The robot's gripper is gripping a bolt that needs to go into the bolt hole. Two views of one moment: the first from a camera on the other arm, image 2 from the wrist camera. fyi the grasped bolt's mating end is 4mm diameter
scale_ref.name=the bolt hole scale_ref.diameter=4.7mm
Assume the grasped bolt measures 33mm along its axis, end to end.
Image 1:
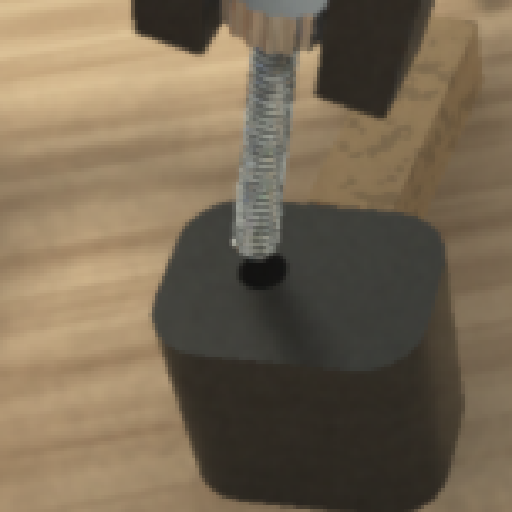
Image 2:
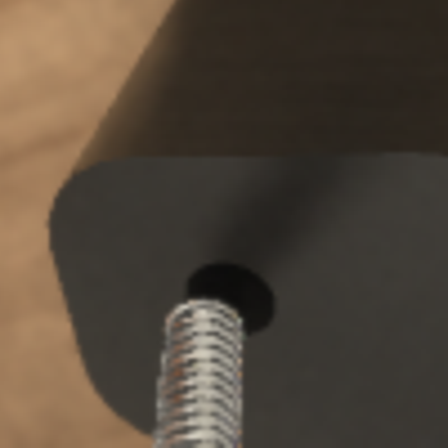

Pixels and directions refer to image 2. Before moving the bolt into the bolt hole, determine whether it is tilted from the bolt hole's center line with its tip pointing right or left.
left
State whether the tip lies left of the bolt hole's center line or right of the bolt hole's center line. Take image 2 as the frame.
left
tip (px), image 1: (255, 243)
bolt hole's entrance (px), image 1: (262, 270)
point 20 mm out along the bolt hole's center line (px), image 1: (224, 109)
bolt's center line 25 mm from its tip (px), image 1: (275, 50)
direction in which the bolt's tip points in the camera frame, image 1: [-0.17, 0.57, 0.80]
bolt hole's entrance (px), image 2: (230, 299)
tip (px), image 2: (204, 327)
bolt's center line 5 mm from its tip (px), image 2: (200, 391)
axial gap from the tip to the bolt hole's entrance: 3.0 mm
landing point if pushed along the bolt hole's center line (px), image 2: (221, 291)
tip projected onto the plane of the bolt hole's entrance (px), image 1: (260, 265)
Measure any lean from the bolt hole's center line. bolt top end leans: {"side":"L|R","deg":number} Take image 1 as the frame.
{"side":"R","deg":12}
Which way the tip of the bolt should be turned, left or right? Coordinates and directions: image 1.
It should be turned to the right.
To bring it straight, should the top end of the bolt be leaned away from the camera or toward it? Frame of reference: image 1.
Lean it 8 degrees away from the camera.
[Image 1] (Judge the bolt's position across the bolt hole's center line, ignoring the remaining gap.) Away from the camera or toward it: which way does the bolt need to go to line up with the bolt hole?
toward
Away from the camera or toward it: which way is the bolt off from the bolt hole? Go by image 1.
away
